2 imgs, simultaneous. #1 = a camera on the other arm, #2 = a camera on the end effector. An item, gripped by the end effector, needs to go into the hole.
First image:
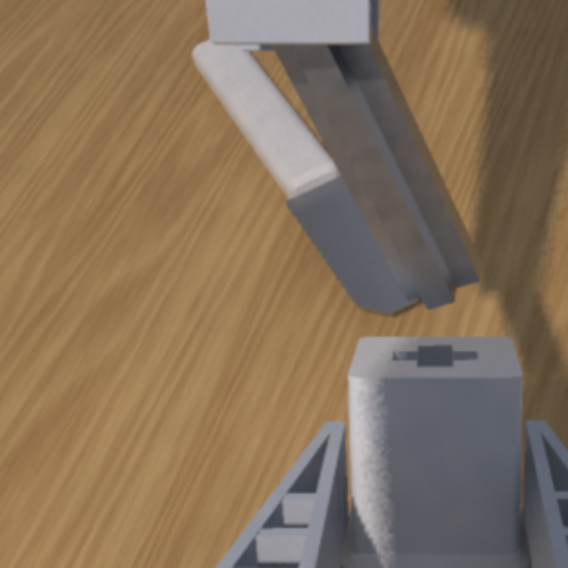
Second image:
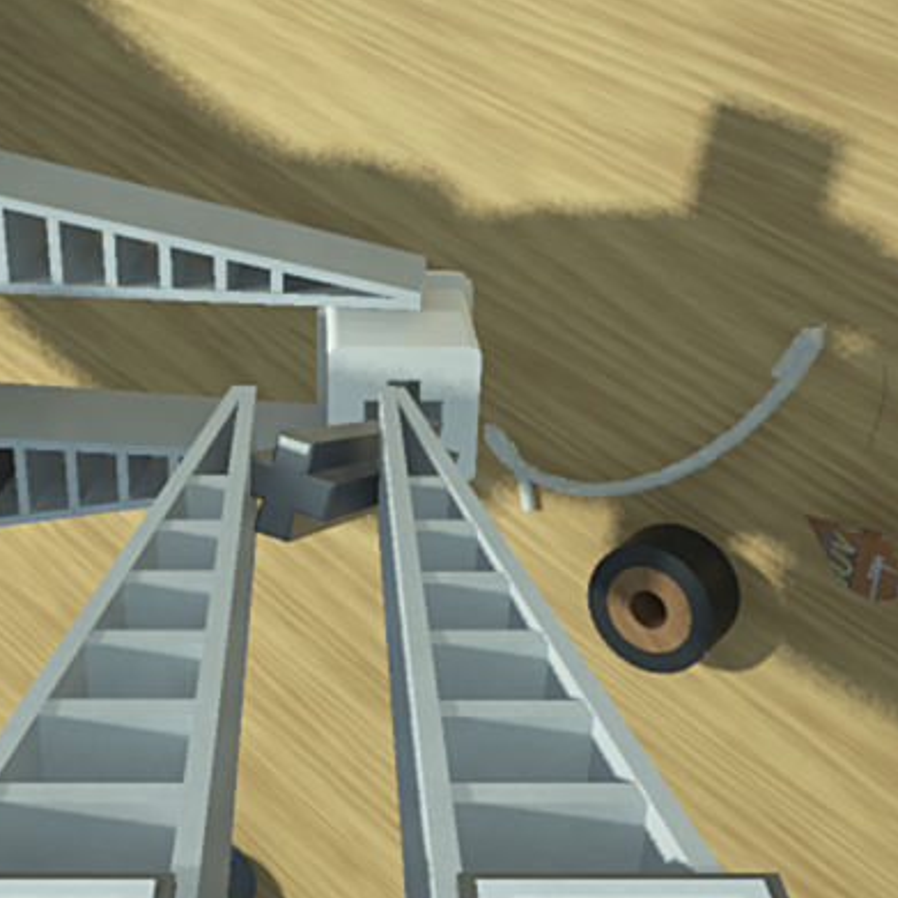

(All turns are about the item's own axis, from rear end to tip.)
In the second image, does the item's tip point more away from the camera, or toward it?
away
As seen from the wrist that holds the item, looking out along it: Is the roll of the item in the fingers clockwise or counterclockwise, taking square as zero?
clockwise
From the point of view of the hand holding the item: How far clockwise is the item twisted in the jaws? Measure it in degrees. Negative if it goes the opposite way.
15.9
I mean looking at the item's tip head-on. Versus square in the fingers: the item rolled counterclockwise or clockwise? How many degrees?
15.9 degrees counterclockwise
